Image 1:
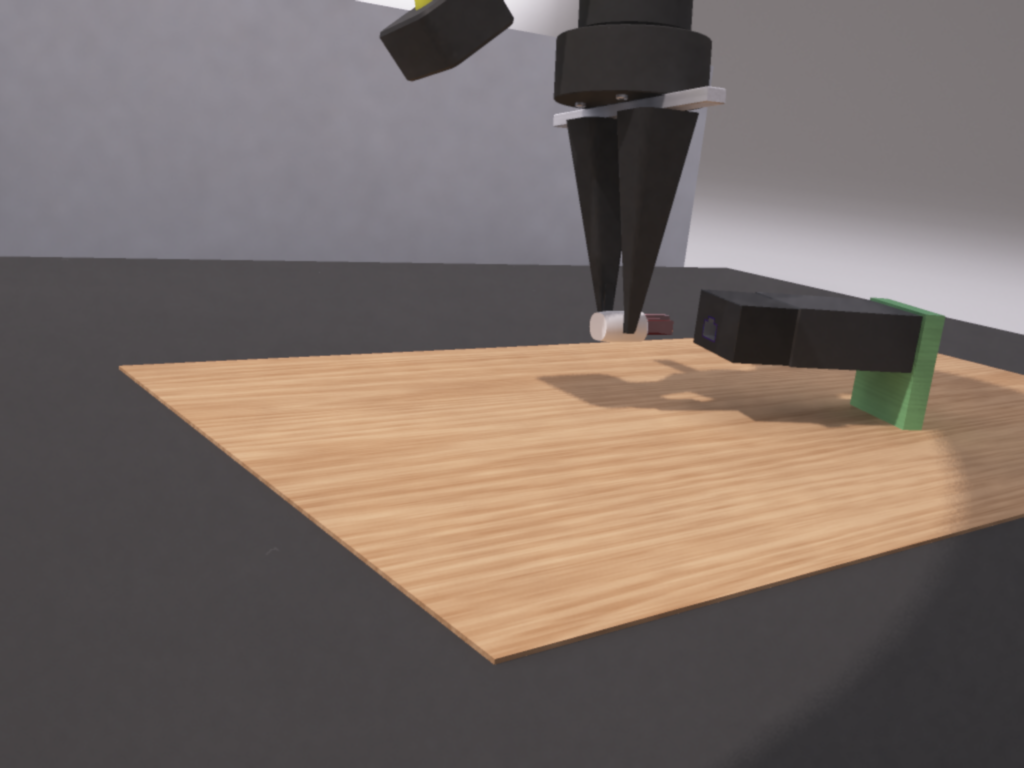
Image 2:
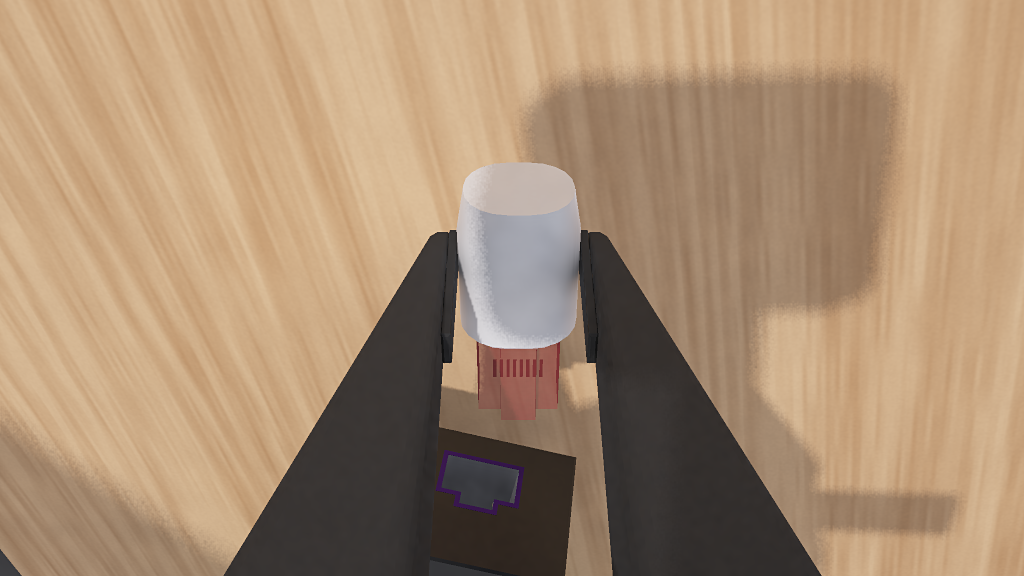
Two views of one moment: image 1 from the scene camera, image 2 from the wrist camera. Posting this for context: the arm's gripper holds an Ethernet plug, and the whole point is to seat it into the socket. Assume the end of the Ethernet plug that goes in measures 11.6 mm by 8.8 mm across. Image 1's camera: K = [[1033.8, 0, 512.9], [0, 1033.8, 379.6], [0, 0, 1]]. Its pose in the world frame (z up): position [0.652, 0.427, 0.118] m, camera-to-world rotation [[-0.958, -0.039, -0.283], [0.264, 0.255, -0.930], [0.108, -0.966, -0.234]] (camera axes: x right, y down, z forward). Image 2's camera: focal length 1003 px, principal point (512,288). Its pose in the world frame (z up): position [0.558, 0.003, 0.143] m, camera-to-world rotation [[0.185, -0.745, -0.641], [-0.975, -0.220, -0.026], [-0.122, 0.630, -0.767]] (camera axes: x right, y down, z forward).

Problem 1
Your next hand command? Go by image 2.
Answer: Swing the Ethernet plug's rear end 10.8° to the right, pivoting on its tip. Roll it 6.9° clockwise, as seen from its rear end. Move the Ethernet plug 2.1 mm to the left. Then slide it straight in.
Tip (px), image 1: (665,326)
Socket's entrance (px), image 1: (709,330)
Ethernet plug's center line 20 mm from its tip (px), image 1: (629,326)
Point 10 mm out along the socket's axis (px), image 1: (690,329)
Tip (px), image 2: (517,394)
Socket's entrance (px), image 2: (480,478)
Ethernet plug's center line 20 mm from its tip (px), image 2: (518,290)
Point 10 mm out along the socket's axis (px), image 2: (491,439)
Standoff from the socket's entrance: 21.3 mm
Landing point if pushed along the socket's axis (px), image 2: (493,482)
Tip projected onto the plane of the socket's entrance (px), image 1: (707,329)
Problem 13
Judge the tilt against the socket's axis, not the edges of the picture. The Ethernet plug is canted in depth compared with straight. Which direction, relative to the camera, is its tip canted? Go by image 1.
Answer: Away from the camera
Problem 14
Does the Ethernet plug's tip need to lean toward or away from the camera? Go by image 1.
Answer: It needs to lean toward the camera.
